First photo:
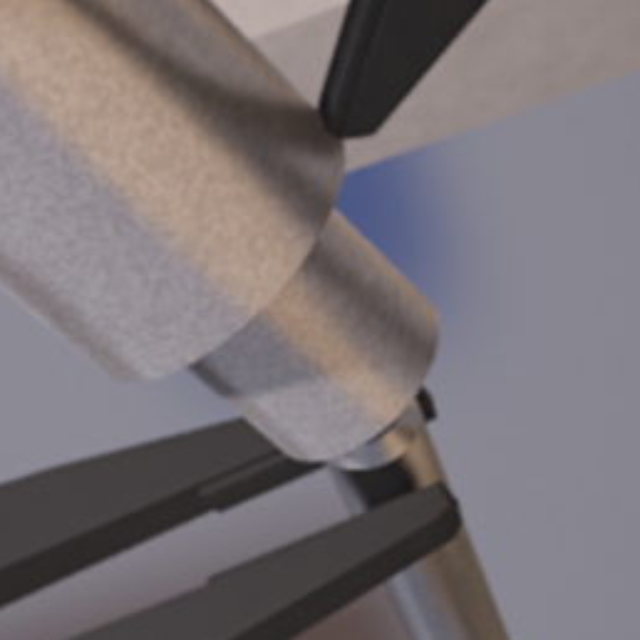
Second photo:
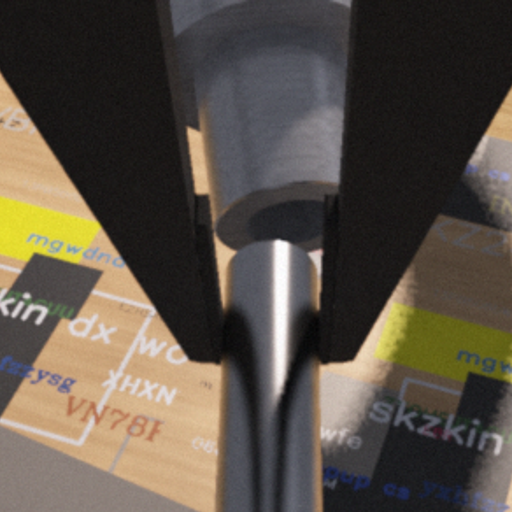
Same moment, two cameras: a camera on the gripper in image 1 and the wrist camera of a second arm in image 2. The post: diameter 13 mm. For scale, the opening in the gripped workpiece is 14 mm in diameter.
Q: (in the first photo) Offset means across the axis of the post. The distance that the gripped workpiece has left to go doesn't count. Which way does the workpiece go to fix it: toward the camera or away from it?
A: Away from the camera, 3.1 mm.
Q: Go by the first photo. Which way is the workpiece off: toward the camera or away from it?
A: Toward the camera, 3.1 mm.
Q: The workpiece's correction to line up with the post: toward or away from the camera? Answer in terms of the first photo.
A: Away
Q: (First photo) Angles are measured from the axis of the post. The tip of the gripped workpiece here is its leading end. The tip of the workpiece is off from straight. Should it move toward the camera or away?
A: away
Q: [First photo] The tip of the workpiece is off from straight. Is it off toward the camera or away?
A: toward
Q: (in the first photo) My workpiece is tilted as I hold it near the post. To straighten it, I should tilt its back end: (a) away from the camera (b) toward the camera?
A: b
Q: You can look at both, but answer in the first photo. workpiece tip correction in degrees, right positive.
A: -20
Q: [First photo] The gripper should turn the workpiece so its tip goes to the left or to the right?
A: So the tip goes to the left.
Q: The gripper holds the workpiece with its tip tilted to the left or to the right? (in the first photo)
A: The tip is tilted to the right.
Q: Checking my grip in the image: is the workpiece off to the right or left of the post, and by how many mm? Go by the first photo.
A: Right, 0.9 mm
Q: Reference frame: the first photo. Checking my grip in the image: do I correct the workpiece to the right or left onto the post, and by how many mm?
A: Left, 0.9 mm
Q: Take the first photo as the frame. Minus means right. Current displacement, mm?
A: -0.9 mm
